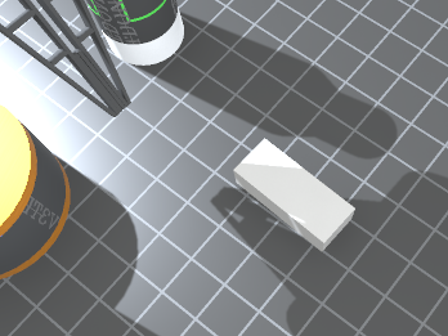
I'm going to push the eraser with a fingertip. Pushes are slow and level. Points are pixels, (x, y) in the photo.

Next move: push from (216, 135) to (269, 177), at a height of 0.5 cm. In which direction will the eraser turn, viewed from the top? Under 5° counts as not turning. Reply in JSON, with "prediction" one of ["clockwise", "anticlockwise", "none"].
{"prediction": "none"}
